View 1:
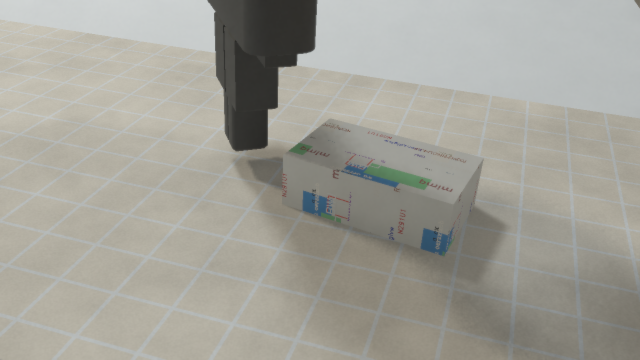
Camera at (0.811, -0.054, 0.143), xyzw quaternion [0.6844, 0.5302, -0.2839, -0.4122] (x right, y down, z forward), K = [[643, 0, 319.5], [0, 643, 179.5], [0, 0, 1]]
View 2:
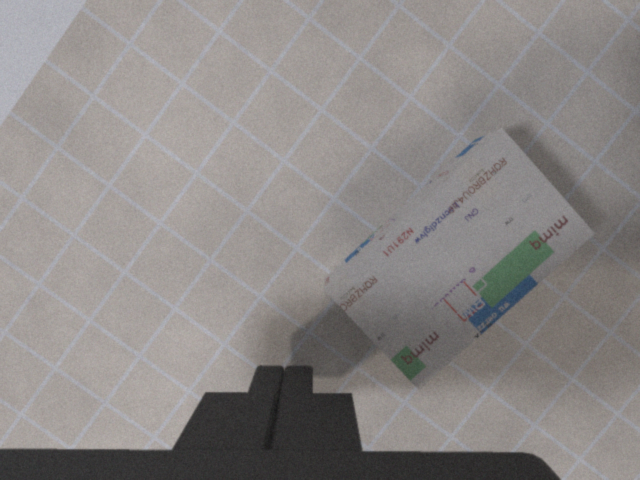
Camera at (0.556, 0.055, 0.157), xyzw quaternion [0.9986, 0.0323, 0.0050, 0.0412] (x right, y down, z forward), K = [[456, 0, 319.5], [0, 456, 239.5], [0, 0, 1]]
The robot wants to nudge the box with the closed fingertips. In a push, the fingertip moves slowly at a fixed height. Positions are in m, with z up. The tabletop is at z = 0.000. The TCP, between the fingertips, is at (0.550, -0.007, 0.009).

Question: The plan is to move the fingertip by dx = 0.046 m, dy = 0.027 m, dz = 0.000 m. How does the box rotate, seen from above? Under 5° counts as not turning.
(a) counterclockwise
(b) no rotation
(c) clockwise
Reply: a

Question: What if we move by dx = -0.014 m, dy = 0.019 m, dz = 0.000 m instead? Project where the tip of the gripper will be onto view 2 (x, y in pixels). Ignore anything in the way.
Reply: (246, 329)

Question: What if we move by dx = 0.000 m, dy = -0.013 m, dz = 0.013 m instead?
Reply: (279, 445)
